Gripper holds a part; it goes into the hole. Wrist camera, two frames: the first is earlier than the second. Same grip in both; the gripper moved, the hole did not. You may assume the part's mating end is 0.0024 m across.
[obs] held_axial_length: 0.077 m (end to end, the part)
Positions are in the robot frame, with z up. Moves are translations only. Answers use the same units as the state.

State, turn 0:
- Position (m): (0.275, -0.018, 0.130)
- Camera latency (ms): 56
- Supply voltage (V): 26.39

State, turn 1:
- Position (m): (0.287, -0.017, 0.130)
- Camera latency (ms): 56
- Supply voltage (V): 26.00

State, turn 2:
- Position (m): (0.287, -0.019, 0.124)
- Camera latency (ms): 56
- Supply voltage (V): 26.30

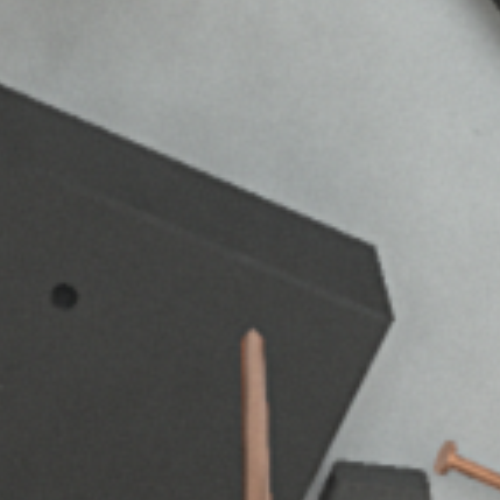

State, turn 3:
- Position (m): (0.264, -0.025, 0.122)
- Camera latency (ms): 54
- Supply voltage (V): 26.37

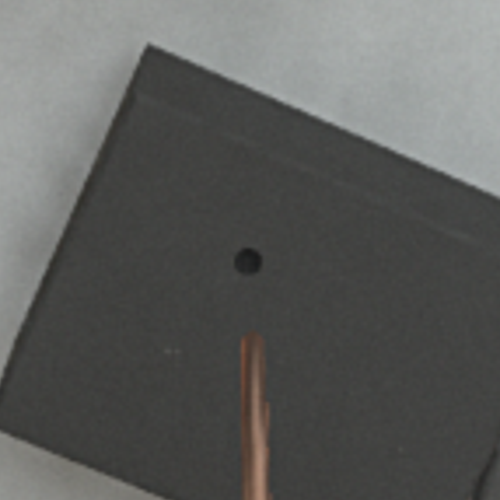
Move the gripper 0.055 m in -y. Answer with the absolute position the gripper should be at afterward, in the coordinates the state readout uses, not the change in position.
(0.264, -0.080, 0.122)

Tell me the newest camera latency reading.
54 ms

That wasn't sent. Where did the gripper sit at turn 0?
(0.275, -0.018, 0.130)
